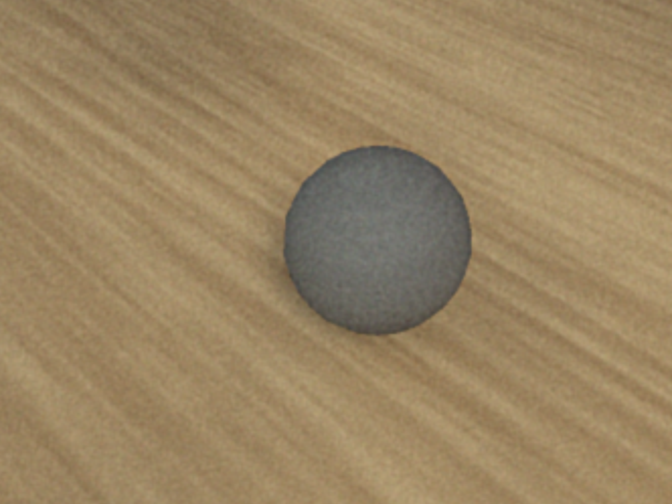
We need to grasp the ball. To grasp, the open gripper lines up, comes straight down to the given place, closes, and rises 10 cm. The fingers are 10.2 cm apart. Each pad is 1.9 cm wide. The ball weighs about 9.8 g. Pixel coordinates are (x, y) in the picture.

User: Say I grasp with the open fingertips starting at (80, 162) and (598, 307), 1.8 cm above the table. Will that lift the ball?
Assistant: Yes
